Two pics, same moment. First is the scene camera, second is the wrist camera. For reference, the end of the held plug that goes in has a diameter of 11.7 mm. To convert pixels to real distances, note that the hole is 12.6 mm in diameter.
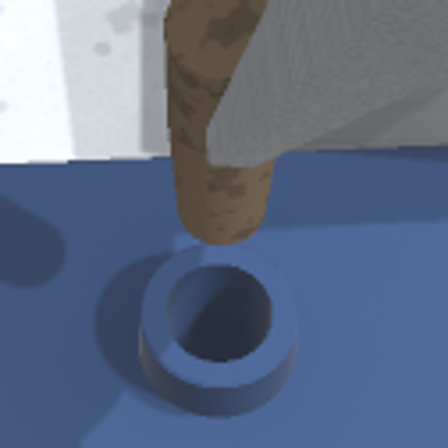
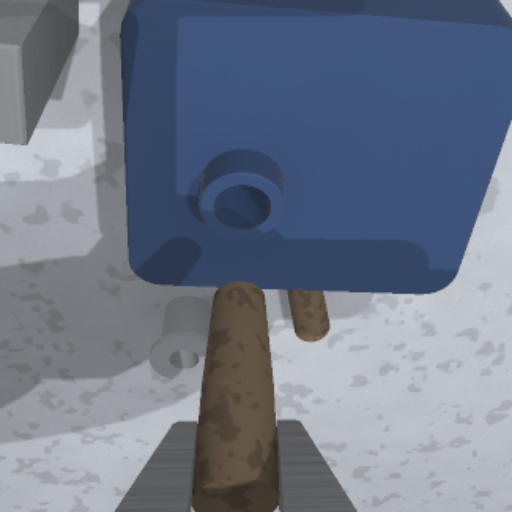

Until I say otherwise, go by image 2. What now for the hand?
It's lined up and straight, so slide it straight in.

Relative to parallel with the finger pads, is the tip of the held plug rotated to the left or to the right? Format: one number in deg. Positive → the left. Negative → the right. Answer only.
0
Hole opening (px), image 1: (218,312)
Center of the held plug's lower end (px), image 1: (221,206)
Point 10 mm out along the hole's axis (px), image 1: (220,273)
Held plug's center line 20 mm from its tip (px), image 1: (225,113)
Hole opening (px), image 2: (242,207)
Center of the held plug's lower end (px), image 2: (239,299)
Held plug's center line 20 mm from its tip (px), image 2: (237,395)
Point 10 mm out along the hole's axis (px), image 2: (241,240)
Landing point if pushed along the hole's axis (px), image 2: (241,208)
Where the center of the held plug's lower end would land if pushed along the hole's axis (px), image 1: (217,310)
